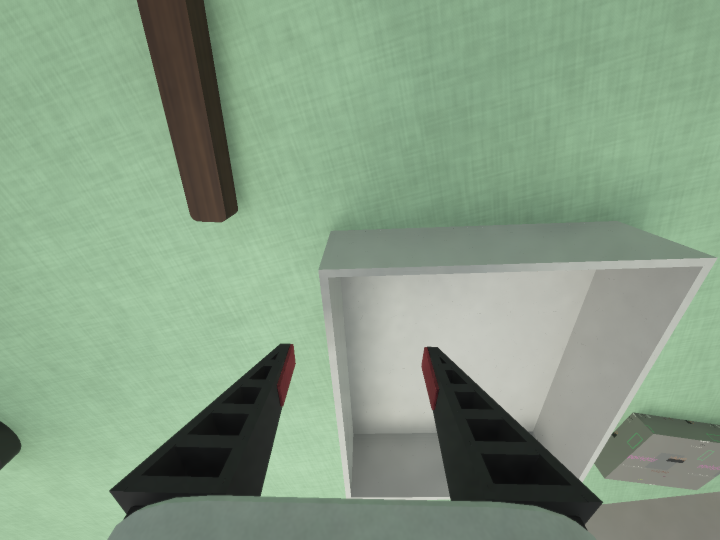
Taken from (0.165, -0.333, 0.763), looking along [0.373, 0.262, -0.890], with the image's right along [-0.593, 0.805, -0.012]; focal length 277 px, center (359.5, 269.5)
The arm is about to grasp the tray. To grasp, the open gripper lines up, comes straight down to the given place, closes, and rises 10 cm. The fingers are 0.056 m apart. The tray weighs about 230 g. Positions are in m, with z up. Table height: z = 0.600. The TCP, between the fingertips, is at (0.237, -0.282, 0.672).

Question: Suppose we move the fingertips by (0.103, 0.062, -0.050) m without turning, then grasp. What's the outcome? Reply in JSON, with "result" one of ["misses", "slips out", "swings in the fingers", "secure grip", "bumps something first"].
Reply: {"result": "secure grip"}

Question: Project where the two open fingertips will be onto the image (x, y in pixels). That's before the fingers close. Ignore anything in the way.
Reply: (310, 421) and (380, 422)

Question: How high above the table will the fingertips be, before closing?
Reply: 0.022 m

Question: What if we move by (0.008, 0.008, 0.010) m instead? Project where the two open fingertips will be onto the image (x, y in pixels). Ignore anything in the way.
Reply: (296, 391) and (429, 394)

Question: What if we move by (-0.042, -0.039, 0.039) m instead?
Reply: (200, 285) and (454, 290)

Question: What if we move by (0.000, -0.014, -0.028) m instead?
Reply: (282, 301) and (391, 303)

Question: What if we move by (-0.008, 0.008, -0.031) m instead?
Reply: (327, 310) and (432, 312)

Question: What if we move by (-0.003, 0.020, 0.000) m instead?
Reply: (336, 370) and (459, 373)

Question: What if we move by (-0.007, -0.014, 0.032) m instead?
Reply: (243, 392) and (421, 396)

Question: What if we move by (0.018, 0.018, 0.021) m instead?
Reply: (298, 435) and (434, 438)

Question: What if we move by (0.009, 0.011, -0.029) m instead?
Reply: (315, 334) and (416, 336)
